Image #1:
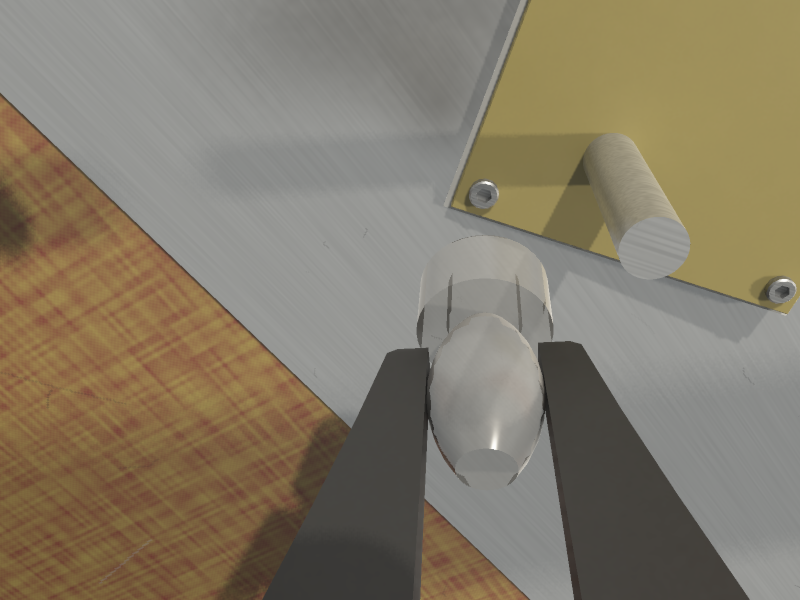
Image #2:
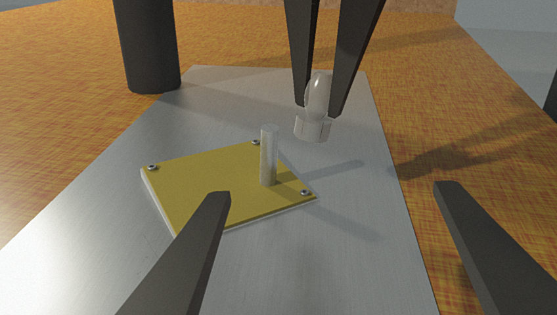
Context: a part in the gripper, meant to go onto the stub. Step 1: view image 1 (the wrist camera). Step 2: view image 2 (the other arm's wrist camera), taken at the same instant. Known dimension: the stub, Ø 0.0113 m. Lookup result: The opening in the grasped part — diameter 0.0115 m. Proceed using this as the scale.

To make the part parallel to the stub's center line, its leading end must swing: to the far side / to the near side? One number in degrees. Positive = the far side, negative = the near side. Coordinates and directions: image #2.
5.4
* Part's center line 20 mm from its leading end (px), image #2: (317, 103)
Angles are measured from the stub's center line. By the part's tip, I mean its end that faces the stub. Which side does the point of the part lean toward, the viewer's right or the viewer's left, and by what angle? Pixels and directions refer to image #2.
The viewer's left, 5.4°
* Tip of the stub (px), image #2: (270, 127)
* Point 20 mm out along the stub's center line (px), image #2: (271, 98)
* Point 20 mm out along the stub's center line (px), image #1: (685, 313)
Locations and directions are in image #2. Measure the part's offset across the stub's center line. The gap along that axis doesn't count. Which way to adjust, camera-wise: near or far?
Far.
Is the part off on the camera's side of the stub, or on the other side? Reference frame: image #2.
the camera's side
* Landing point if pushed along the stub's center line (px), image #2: (310, 141)
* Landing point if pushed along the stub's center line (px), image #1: (482, 275)
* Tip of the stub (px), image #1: (654, 248)
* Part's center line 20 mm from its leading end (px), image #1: (485, 371)
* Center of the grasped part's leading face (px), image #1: (483, 287)
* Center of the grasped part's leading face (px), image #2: (310, 135)
